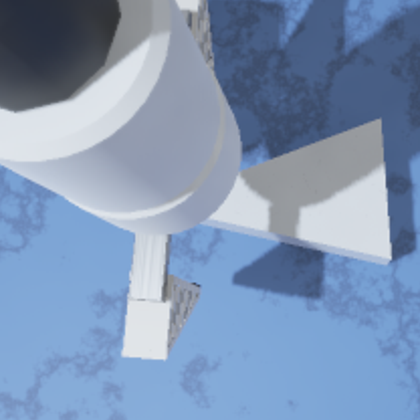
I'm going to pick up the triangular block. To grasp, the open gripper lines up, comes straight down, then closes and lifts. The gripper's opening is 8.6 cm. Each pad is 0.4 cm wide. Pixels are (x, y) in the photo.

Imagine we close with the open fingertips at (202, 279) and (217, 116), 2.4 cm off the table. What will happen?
It's held firmly, and lifts cleanly.
